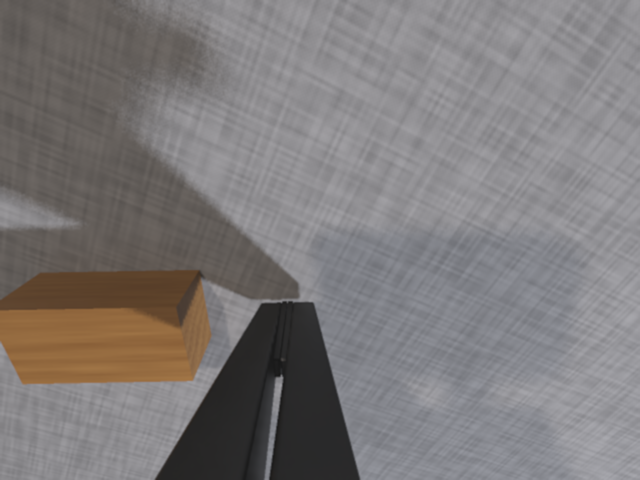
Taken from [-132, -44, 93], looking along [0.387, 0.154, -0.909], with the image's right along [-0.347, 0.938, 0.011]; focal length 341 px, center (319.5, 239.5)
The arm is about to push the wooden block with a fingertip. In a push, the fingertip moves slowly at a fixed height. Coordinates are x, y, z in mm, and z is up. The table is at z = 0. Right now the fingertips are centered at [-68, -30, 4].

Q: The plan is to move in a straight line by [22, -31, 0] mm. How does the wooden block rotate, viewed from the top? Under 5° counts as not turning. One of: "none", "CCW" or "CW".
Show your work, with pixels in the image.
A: The push goes from [288, 308] to [176, 333].
In the image, it goes mostly left.
The center of mass is at [114, 325]. Projected to the push's height, it's at [123, 313].
The push's line passes below the center of mass.
Pushing left, below the center of mass, turns it clockwise.
Answer: CW
